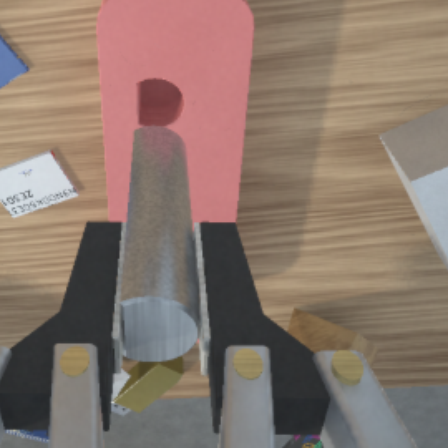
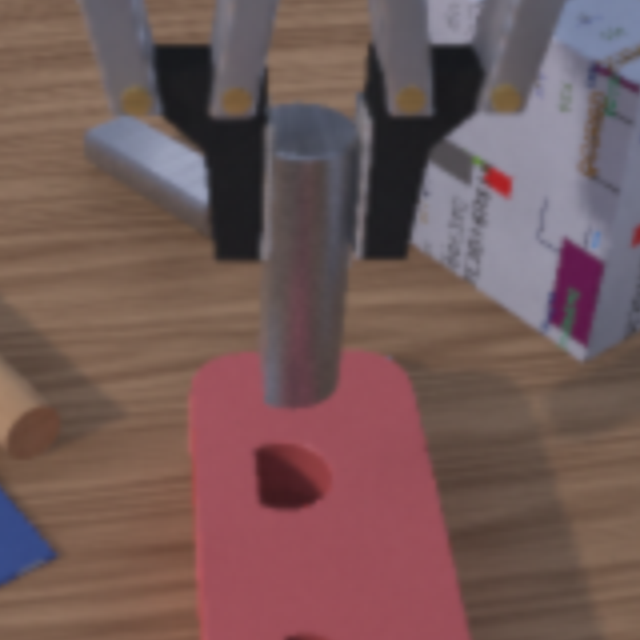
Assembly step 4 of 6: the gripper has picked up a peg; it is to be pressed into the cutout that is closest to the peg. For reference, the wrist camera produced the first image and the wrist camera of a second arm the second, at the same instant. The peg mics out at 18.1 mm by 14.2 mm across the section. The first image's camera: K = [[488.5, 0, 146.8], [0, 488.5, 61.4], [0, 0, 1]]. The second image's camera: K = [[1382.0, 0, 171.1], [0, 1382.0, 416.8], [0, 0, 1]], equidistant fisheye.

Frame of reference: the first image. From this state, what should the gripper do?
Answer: It's lined up and straight, so guide it straight in.
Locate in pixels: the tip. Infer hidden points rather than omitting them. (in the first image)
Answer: [153, 151]
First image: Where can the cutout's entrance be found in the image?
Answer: [155, 104]
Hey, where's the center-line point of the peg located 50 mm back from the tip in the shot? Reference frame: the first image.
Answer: [150, 320]
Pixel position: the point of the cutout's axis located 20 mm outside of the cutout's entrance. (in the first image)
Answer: [154, 142]
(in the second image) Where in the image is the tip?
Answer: [289, 378]
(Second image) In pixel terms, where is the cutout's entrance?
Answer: [284, 474]
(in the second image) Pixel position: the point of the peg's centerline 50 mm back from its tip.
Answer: [302, 141]
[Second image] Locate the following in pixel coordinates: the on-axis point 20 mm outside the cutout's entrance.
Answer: [289, 397]
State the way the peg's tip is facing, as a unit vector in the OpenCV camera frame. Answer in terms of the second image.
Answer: [0.01, 0.74, 0.67]
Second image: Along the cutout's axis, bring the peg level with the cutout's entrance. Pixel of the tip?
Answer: [283, 474]
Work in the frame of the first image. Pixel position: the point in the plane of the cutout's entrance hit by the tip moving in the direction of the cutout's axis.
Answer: [154, 104]
